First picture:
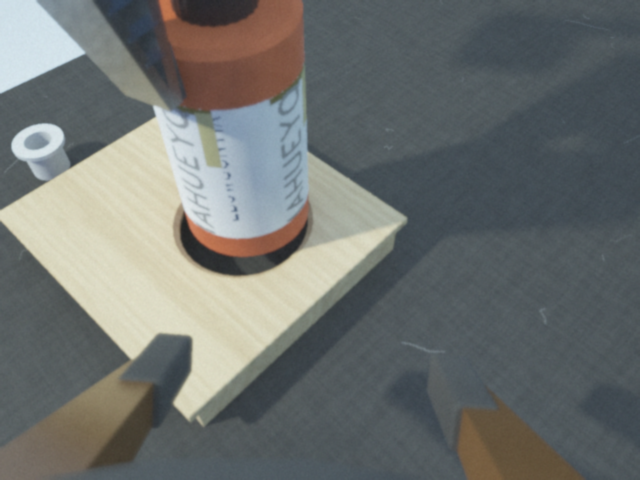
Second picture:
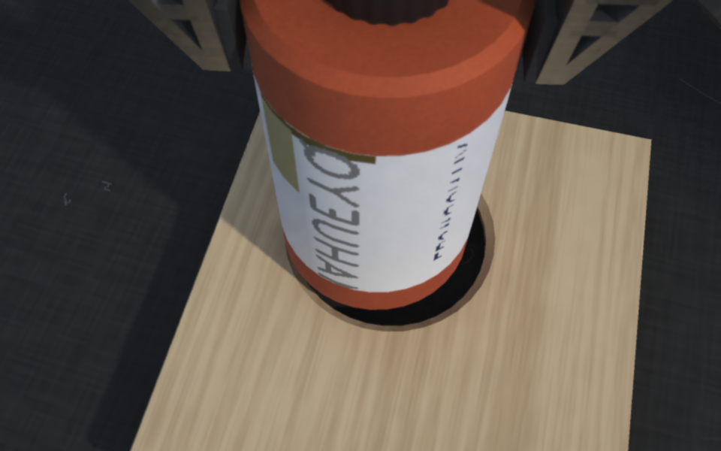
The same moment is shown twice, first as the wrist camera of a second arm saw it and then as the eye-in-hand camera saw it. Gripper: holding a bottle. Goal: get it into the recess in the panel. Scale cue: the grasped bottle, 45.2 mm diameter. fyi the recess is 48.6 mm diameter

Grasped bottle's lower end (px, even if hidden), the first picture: x=248, y=210
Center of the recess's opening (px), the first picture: x=243, y=219
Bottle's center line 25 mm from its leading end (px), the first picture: x=241, y=163
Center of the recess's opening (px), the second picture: x=389, y=231
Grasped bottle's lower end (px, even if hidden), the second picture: x=375, y=227
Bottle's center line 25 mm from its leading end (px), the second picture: x=377, y=174
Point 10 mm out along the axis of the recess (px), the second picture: x=391, y=212
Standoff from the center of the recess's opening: 1.7 mm
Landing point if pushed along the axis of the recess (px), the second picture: x=375, y=230
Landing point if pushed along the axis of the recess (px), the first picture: x=249, y=213
